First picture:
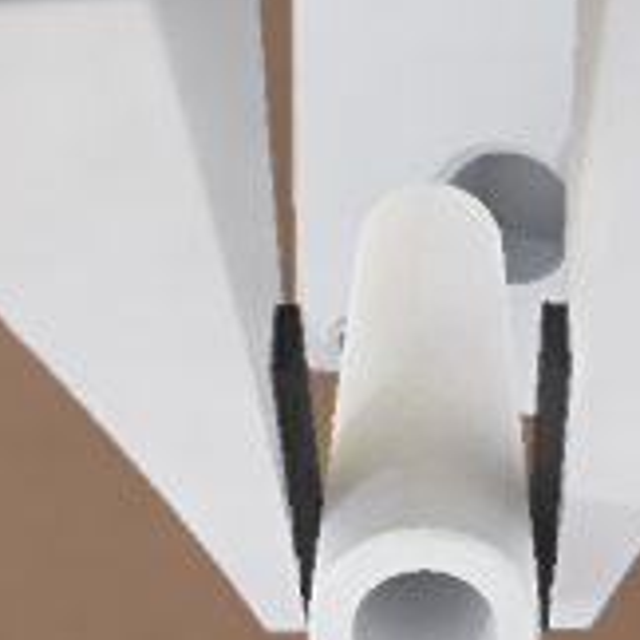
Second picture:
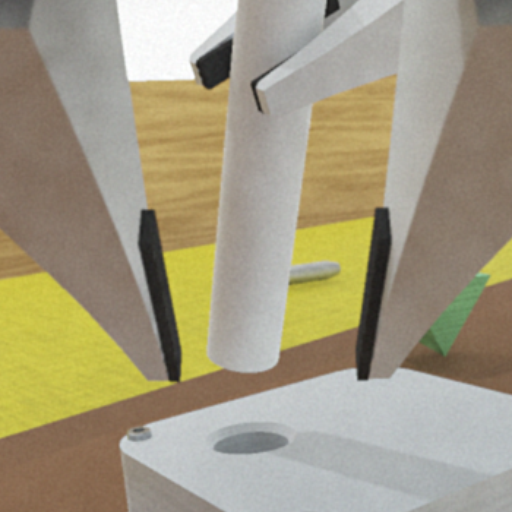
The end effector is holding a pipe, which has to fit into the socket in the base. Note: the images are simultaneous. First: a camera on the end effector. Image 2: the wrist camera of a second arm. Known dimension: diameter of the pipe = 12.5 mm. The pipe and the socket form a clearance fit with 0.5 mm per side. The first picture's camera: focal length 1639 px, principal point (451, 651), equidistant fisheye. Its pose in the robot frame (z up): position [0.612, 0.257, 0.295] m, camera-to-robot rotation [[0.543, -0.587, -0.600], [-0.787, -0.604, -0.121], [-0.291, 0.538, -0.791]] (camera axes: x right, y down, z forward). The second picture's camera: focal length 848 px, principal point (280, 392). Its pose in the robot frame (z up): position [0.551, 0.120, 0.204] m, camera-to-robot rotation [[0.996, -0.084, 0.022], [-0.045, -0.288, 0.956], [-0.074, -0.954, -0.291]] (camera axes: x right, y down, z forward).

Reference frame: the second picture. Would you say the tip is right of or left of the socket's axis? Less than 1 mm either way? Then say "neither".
neither
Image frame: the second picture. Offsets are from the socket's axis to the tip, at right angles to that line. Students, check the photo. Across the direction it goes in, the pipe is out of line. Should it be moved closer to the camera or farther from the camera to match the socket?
Closer
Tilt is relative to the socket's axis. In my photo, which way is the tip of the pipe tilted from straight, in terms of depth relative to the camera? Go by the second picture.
Away from the camera
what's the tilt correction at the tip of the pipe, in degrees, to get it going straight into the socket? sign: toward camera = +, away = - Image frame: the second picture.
+14°
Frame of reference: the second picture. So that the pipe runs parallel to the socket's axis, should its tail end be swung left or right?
left
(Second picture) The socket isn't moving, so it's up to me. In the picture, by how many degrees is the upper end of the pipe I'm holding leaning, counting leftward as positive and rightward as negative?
-10°
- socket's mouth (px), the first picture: (505, 223)
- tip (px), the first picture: (429, 251)
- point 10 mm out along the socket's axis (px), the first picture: (475, 259)
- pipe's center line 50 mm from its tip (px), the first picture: (425, 535)
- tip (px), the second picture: (242, 354)
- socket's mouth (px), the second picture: (250, 437)
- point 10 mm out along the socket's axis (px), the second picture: (245, 382)
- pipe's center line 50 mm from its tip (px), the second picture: (276, 49)
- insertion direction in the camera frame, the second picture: [0.07, 0.95, 0.29]
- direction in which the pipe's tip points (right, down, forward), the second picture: [-0.12, 0.86, 0.50]
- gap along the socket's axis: 14.1 mm
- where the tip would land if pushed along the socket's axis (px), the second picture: (249, 430)
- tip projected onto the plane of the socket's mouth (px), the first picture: (475, 202)
